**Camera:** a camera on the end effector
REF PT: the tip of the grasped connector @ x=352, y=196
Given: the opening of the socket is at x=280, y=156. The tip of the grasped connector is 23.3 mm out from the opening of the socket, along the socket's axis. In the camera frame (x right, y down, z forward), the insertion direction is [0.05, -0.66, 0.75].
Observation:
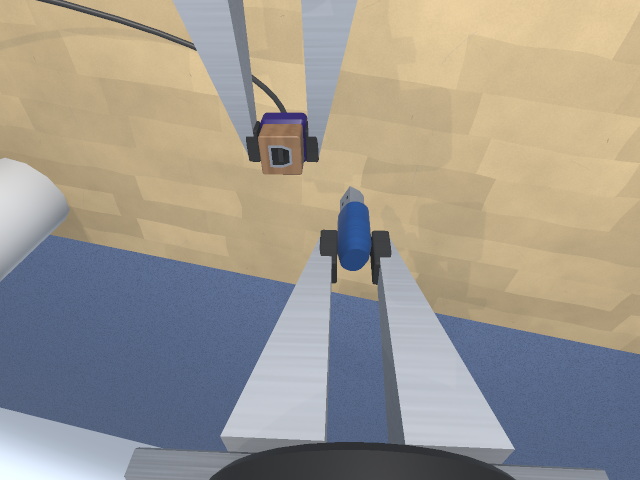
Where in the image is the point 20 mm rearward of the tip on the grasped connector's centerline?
x=353, y=227
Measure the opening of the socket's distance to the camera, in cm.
17.3 cm
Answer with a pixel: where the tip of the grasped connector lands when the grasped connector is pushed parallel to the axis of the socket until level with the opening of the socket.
x=351, y=167
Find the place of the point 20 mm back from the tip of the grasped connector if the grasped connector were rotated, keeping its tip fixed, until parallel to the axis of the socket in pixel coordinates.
x=353, y=227
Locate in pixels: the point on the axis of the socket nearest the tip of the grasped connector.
x=273, y=184
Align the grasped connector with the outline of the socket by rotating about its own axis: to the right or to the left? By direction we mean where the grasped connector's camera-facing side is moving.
left
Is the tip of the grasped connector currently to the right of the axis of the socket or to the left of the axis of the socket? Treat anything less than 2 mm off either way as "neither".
right
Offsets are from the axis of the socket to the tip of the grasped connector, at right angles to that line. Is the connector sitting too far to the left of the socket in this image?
No
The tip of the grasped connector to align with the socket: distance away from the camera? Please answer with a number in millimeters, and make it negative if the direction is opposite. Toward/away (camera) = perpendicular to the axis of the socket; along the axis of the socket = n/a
-1.3
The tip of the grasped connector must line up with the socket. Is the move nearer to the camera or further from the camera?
nearer
